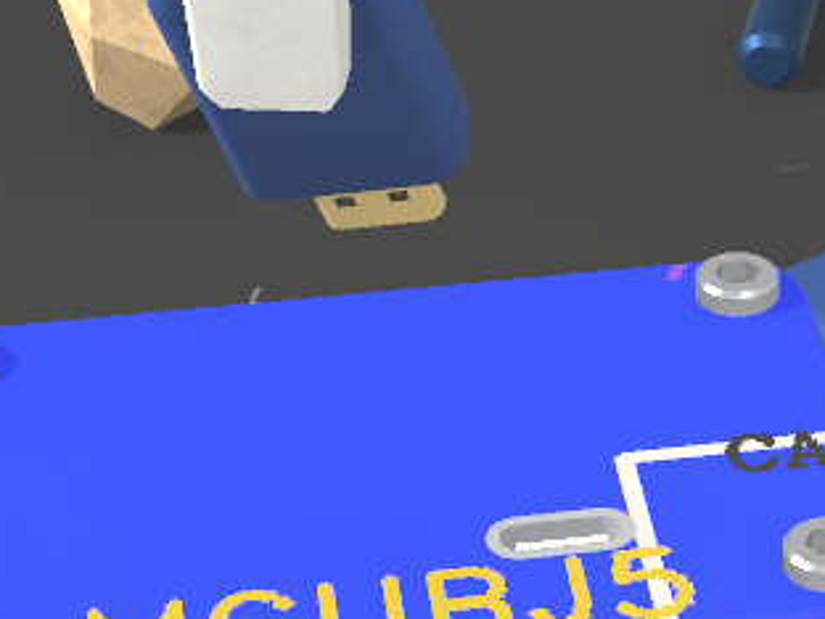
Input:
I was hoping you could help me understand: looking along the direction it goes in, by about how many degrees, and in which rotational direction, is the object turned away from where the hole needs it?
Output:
13° clockwise

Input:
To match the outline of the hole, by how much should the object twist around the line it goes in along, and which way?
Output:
Anticlockwise, 13°.

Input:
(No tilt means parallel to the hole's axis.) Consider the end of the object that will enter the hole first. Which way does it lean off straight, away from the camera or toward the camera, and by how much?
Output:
Away from the camera, 22°

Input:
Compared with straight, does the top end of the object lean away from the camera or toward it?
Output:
toward

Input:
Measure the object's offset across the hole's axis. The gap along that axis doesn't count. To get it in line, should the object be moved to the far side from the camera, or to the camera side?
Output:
To the far side from the camera, 1.0 mm.

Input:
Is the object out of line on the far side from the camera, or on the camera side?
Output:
On the camera side, 1.0 mm.

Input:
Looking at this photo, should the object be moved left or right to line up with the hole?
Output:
It should be moved right.

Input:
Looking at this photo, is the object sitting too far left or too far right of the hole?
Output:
It's sitting too far left.

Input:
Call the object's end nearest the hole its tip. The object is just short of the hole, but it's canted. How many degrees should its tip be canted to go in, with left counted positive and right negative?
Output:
+13°
